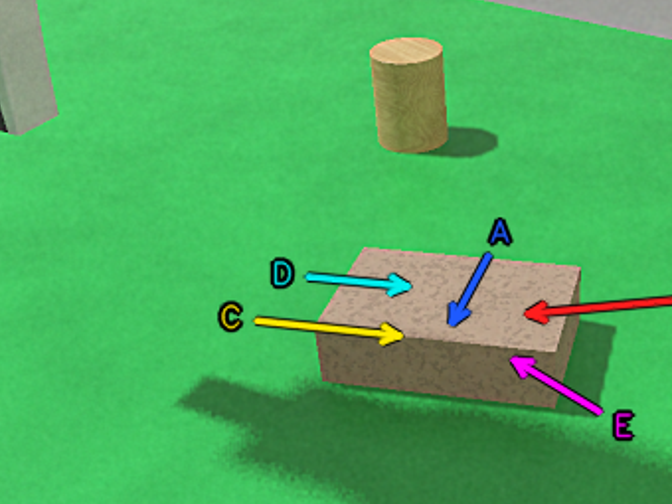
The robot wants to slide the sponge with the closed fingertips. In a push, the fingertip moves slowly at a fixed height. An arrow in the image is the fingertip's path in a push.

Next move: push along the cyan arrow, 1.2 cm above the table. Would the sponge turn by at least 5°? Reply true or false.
true
